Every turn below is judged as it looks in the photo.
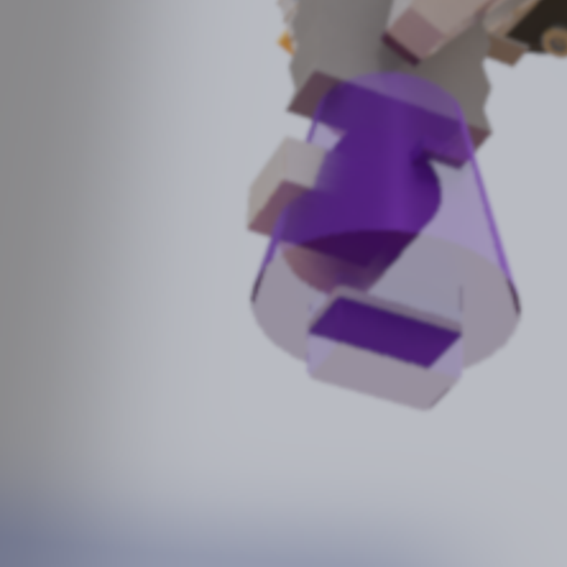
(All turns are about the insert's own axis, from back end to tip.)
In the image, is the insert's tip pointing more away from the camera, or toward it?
Toward
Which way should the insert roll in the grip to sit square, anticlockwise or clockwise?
Clockwise
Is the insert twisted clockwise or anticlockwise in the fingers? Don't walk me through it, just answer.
Anticlockwise
